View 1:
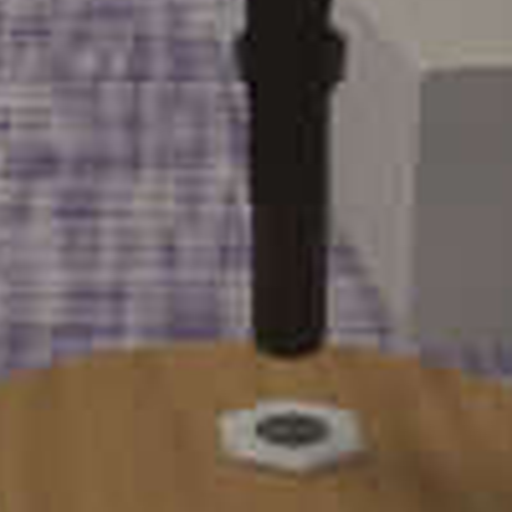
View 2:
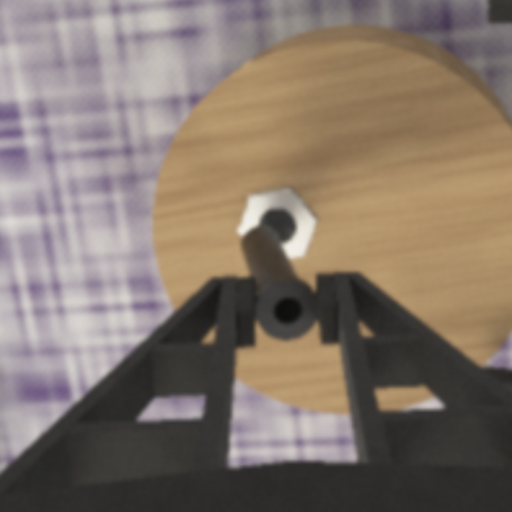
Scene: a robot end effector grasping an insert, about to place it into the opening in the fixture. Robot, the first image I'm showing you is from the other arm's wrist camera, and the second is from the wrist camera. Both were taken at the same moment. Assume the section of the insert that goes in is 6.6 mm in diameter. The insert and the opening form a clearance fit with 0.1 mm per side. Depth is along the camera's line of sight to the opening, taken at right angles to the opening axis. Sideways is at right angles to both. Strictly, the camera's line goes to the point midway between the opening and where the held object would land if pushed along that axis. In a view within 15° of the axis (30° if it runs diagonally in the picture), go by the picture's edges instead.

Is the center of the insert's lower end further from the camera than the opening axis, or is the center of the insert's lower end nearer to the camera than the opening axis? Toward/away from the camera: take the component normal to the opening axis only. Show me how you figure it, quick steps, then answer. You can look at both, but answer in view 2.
View 2: leading end at (260, 244), opening at (277, 226)
View 1: leading end at (289, 335), opening at (292, 429)
Let g be the gap along the axis, d the offset away from view 2's camera, and s the offset to the right in view 2
s ≈ -1.1 mm
In view 2 it looks 3.8 mm out along the axis: 0.32 g + 0.95 d + 0.01 s = 3.8
In view 1 it looks 8.3 mm out along the axis: 0.9 g + 0.21 d - 0.39 s = 8.3
Solving: g = 8.5 mm, d = 1.2 mm
Final answer: further

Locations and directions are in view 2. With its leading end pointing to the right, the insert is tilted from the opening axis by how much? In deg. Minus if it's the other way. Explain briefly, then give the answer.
Leading end at (260, 244)
20 mm back along its center line: (277, 286)
If it were straight, that would be at (238, 286)
The difference has a component of 35.4 px to the right
At about 6.93 px/mm, that's 35.4 / 6.93 = 5.1 mm
Its back end leans asin(5.1 / 20) = 15° that way, so its leading end points to the left
Final answer: -15

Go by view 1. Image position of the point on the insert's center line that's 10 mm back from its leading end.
(289, 244)

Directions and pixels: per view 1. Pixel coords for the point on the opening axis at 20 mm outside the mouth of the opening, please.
(298, 217)

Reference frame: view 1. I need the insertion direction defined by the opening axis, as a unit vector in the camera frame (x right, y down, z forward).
[-0.04, 0.90, 0.43]

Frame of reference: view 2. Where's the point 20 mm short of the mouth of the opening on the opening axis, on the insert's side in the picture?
(258, 264)

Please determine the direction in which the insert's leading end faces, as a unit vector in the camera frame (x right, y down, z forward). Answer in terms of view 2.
[-0.15, -0.30, 0.94]

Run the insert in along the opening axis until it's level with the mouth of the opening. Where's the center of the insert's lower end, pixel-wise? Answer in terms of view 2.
(268, 229)

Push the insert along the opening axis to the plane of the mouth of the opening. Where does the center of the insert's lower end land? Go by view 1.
(287, 422)
